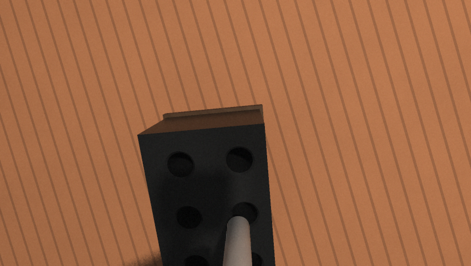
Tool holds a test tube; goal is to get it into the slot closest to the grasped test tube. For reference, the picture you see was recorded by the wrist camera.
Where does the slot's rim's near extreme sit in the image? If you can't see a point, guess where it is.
(245, 203)
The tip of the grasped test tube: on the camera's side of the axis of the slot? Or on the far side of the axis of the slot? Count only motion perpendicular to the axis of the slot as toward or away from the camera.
far side
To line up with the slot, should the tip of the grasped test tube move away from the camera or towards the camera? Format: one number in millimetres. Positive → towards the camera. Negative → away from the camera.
+4
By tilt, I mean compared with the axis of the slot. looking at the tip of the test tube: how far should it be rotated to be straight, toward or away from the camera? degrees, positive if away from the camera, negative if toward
-6°
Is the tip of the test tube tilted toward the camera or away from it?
away
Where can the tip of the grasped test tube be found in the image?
(238, 225)
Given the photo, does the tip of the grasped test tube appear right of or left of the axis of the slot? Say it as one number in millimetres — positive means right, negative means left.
-3
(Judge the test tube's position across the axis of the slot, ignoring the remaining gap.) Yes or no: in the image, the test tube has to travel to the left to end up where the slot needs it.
No
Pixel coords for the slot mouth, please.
(244, 215)
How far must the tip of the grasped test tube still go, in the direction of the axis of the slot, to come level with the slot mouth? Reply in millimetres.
5 mm
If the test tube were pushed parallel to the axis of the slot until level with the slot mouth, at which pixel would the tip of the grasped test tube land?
(238, 220)
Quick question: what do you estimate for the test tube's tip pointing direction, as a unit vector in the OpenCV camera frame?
[0.02, -0.13, 0.99]
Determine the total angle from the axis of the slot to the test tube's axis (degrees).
6
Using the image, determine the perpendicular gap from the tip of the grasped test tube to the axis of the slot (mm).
5
